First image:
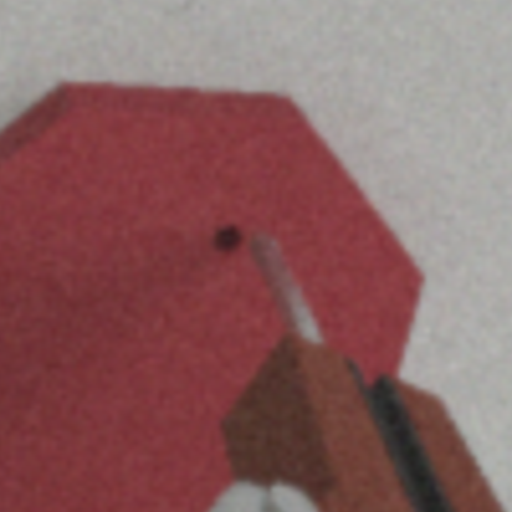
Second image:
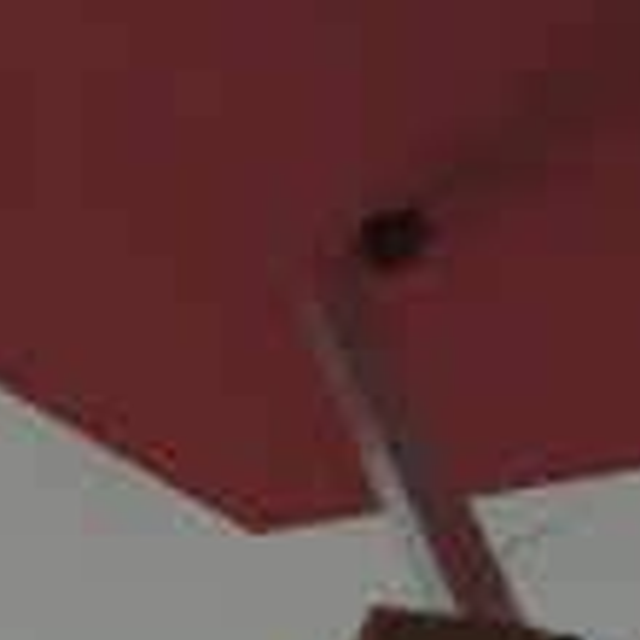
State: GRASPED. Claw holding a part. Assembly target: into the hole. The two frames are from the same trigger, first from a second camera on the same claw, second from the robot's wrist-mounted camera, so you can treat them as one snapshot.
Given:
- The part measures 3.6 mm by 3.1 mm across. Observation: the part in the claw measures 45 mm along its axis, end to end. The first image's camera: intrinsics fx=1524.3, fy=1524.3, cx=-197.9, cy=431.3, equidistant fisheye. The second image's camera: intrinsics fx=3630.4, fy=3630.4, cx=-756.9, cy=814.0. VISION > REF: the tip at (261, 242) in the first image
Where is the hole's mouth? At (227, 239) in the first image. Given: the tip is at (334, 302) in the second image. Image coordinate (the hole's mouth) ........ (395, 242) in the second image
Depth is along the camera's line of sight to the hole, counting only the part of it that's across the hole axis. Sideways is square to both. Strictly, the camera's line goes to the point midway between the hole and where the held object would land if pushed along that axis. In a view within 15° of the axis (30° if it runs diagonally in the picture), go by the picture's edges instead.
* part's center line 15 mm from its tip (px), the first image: (289, 302)
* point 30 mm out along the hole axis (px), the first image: (291, 371)
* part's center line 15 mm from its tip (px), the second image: (414, 477)
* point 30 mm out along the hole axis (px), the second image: (548, 602)
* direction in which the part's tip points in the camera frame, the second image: [-0.02, -0.65, 0.76]
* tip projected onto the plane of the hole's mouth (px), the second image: (323, 274)
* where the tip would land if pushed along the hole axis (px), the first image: (255, 232)
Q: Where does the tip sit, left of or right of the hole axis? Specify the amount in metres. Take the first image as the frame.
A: 0.0036 m right
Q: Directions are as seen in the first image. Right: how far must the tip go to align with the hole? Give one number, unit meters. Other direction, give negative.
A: -0.0036
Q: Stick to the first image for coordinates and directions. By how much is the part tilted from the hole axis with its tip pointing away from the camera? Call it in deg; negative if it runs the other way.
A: 2
